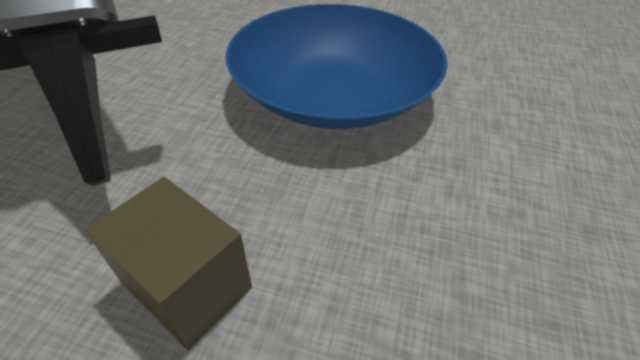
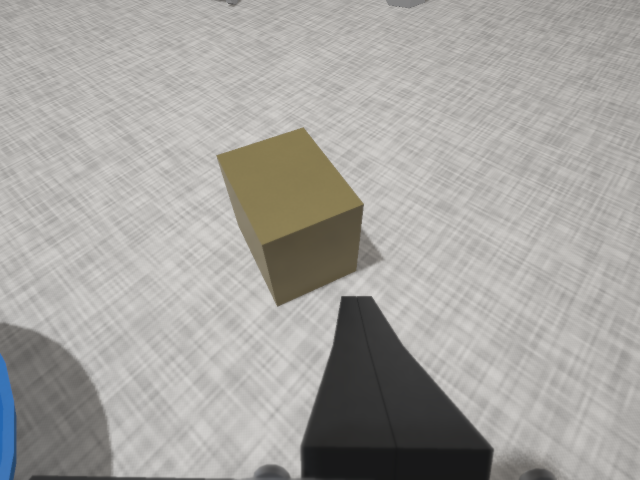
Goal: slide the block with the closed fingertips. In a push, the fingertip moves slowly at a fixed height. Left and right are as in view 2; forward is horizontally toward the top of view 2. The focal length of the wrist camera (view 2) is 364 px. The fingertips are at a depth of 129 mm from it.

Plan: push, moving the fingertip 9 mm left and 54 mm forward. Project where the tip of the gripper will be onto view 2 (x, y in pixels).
(327, 199)

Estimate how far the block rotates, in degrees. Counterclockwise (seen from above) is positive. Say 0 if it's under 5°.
21
